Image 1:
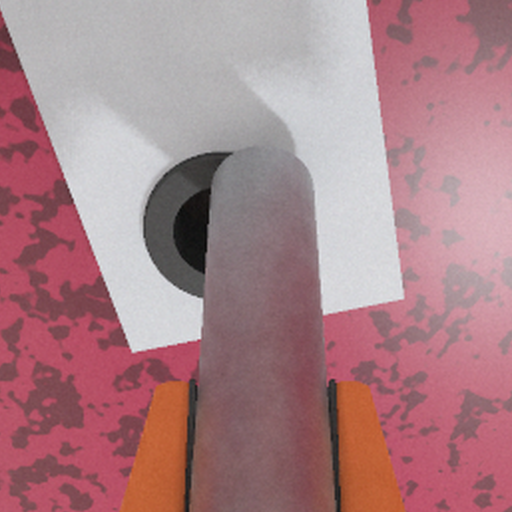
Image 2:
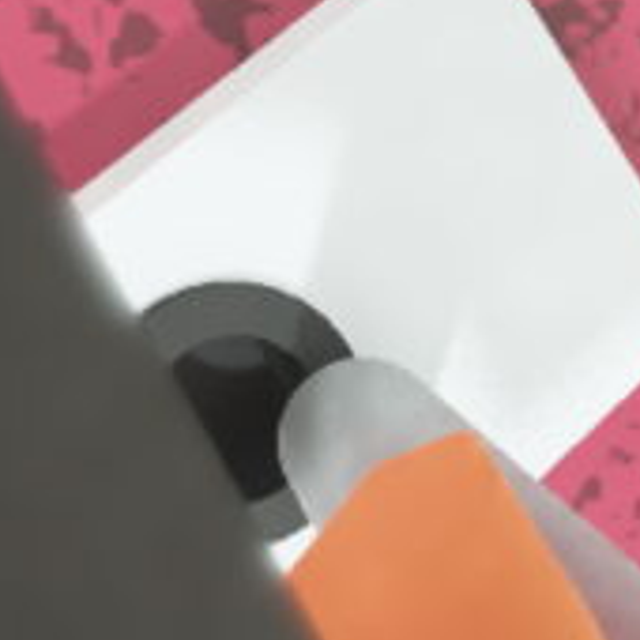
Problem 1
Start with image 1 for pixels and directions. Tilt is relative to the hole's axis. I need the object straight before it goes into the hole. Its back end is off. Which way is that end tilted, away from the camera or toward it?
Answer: Away from the camera.
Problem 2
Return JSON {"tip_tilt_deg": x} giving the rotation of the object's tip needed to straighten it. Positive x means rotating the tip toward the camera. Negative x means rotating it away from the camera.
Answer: {"tip_tilt_deg": -8}
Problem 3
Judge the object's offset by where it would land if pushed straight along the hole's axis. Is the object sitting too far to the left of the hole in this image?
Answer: No
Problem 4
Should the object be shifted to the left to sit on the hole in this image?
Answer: Yes
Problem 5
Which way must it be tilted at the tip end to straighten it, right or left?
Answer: left
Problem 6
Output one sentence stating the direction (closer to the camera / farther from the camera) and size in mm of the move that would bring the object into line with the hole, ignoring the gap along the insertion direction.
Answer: Move it 10 mm farther from the camera.
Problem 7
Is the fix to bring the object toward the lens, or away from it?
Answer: Away from the lens, 10 mm.
